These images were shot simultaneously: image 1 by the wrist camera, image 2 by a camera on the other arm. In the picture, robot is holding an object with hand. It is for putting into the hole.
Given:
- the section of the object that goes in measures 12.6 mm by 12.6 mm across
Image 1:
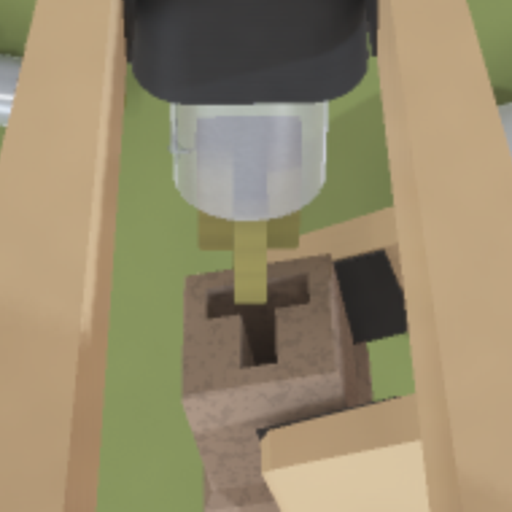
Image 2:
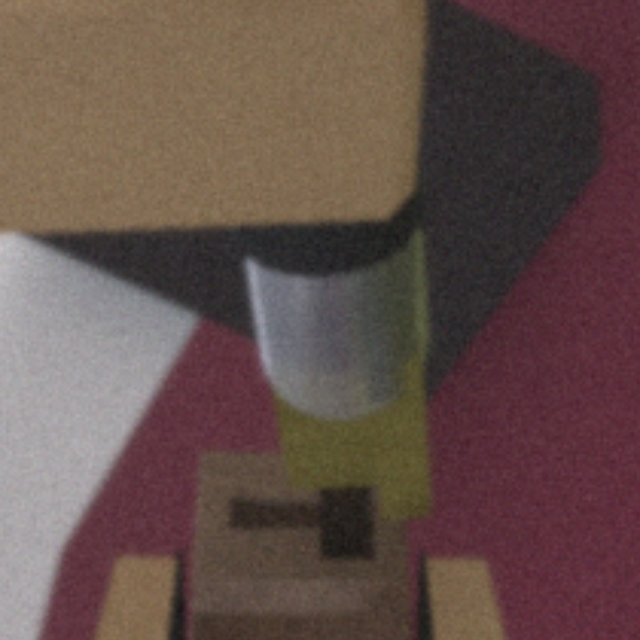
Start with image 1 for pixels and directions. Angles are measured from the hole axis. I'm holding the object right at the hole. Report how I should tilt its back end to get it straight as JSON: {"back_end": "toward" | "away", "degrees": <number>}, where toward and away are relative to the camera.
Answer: {"back_end": "away", "degrees": 8}
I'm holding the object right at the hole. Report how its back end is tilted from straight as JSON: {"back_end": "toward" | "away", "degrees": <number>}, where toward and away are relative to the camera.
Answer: {"back_end": "toward", "degrees": 8}
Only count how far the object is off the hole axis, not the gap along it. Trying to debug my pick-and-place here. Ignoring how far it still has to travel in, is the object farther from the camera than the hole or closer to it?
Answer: Farther
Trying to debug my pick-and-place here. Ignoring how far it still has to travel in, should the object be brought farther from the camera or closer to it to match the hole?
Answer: Closer
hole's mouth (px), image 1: (257, 322)
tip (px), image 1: (249, 262)
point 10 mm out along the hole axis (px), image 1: (241, 266)
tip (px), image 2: (358, 470)
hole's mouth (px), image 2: (301, 512)
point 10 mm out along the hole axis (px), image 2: (301, 425)
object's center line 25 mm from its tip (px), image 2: (336, 269)
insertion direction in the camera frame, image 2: [0.00, 0.79, 0.62]
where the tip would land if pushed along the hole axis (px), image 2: (357, 513)
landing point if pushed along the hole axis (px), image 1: (257, 289)
